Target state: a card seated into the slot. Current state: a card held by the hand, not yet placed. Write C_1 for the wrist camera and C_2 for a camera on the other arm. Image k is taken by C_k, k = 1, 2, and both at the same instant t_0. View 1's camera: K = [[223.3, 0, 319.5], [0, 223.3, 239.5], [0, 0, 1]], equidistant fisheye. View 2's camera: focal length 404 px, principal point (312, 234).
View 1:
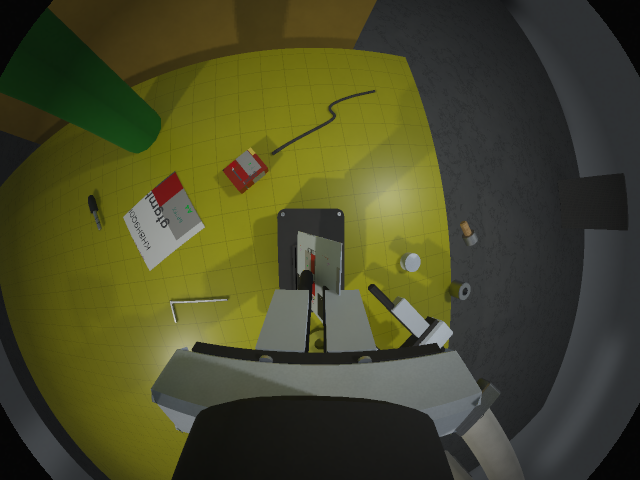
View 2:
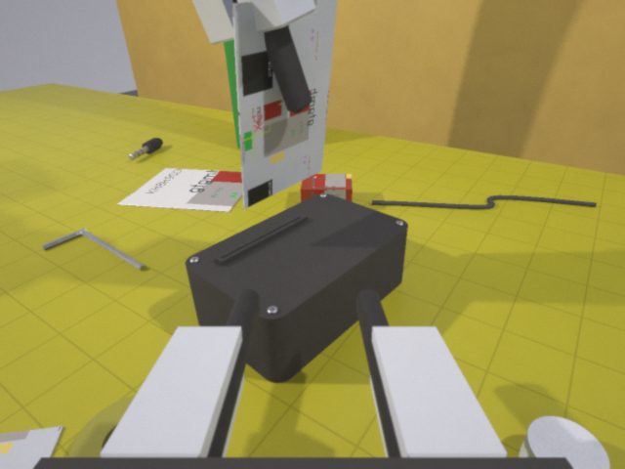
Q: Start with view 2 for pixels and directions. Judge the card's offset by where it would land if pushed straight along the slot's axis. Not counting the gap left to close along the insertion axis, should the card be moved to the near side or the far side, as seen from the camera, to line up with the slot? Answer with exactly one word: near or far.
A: near
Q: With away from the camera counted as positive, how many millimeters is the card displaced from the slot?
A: 10.0 mm
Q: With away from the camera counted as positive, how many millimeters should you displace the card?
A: -10.0 mm
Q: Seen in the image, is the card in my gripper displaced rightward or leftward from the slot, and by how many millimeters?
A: Rightward, 12.7 mm
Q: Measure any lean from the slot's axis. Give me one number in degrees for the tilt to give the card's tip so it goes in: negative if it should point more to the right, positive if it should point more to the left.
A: -3.9°
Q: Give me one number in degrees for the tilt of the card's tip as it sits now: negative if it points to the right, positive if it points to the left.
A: +3.9°
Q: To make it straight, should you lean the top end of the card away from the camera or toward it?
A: away
